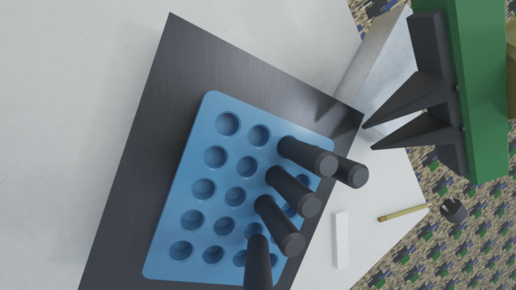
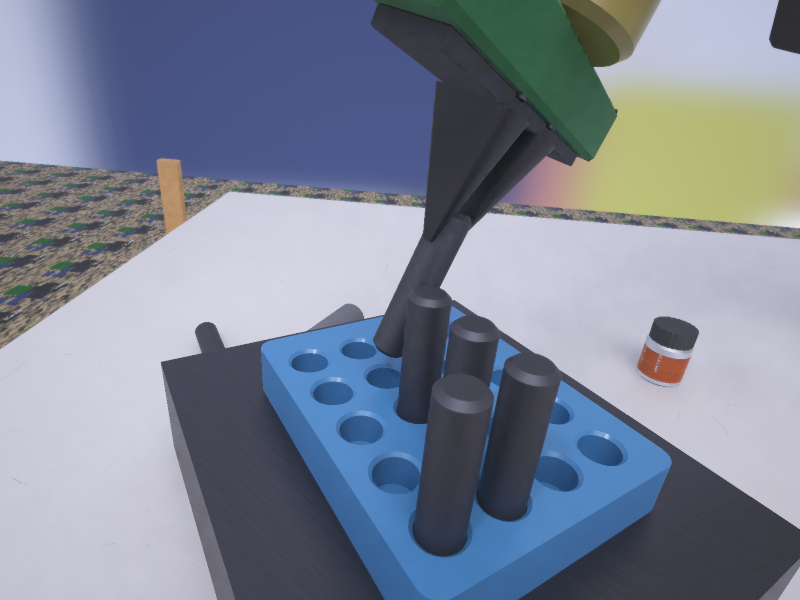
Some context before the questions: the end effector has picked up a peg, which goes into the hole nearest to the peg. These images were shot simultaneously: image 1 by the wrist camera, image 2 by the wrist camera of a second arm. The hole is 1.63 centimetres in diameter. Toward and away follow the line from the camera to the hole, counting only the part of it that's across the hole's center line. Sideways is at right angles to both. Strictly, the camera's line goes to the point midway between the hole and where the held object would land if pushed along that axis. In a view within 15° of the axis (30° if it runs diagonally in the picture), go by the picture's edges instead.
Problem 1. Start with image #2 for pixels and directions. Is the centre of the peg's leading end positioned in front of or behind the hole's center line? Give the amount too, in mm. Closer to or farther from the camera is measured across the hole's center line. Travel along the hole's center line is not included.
0 mm

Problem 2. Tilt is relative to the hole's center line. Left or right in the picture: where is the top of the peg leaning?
Right

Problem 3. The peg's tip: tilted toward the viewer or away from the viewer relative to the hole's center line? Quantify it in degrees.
toward, 8°

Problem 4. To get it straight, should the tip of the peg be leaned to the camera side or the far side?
Lean it 8° to the far side.

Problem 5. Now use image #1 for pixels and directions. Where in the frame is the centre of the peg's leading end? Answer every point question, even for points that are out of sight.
[257, 242]

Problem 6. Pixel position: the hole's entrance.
[253, 232]

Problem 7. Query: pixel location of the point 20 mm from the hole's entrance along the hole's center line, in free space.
[261, 249]

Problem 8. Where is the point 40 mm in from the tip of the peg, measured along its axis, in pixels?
[257, 278]

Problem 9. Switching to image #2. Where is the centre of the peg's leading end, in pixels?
[387, 350]

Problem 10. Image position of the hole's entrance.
[385, 375]

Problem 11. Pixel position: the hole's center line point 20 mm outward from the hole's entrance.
[388, 335]

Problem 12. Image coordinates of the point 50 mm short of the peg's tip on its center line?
[439, 244]

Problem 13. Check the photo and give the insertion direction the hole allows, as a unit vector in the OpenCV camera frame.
[-0.08, 0.90, 0.43]

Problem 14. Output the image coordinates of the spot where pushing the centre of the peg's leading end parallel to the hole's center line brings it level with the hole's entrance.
[385, 375]

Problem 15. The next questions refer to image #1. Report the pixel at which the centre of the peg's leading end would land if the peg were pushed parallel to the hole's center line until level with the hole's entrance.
[253, 232]
